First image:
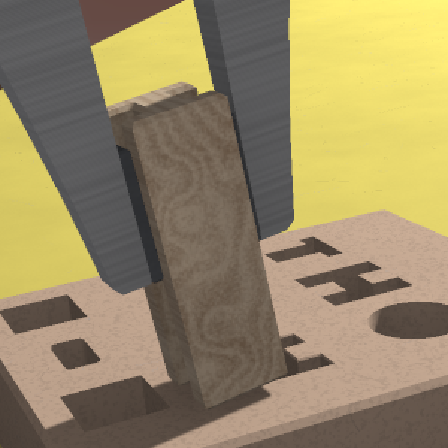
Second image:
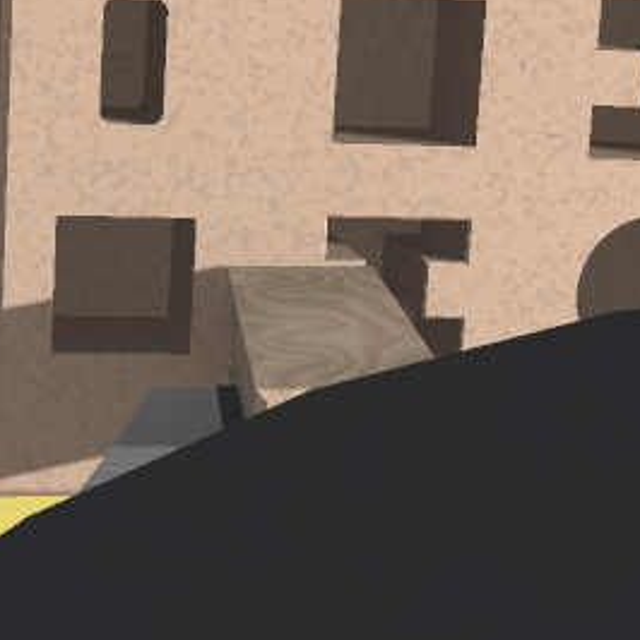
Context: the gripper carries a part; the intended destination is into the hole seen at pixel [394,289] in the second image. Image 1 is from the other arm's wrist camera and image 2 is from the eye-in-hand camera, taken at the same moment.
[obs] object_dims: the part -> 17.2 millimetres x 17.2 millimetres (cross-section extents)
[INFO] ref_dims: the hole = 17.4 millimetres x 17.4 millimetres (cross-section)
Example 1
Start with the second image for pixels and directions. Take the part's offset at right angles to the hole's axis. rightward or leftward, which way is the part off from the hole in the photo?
leftward
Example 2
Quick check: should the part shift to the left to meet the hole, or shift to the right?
It should shift to the right.
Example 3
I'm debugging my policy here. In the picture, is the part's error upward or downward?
Downward
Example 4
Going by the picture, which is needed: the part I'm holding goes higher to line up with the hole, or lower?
higher
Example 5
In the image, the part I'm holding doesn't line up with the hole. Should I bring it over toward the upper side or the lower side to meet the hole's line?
upper
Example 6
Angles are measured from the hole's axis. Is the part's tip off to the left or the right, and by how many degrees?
The right, 7°
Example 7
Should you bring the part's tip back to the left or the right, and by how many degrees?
The left, 7°
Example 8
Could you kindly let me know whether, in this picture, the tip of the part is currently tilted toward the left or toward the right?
The tip is tilted toward the right.
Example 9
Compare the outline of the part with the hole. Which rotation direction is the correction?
Clockwise
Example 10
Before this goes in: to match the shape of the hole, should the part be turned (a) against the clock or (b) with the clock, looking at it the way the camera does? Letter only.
b
